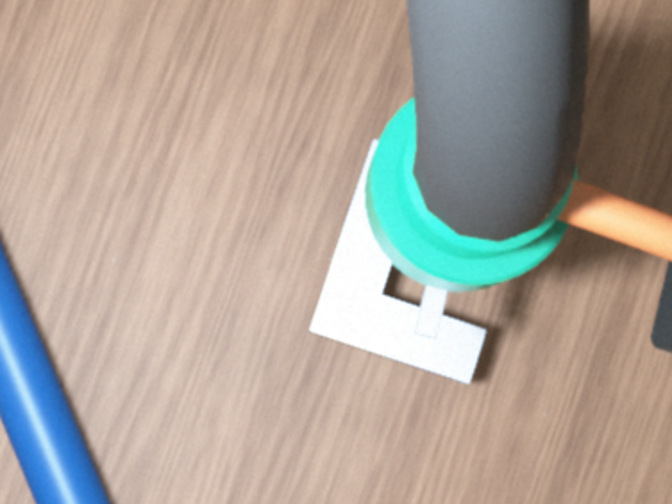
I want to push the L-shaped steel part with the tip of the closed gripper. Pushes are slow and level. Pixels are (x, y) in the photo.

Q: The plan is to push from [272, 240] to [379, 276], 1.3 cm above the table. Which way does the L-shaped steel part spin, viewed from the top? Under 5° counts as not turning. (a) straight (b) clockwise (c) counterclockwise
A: a
